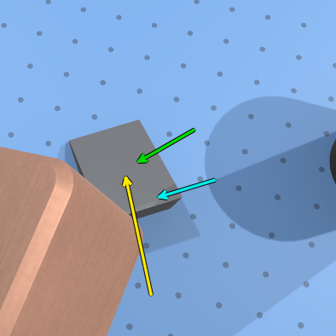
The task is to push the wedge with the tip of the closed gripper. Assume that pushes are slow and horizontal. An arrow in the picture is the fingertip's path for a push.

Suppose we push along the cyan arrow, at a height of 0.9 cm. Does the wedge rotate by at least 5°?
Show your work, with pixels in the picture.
The push goes from (214, 180) to (159, 196).
In the picture, it goes mostly left.
The center of mass is at (125, 182).
The push's line passes below the center of mass.
Pushing left, below the center of mass, turns it clockwise.
Answer: Yes.
